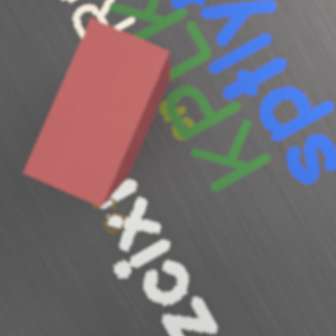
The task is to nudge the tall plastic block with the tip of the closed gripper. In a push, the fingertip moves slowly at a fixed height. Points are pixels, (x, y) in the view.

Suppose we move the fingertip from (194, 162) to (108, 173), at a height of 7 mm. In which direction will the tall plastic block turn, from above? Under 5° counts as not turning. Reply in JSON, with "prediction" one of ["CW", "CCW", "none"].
{"prediction": "CW"}
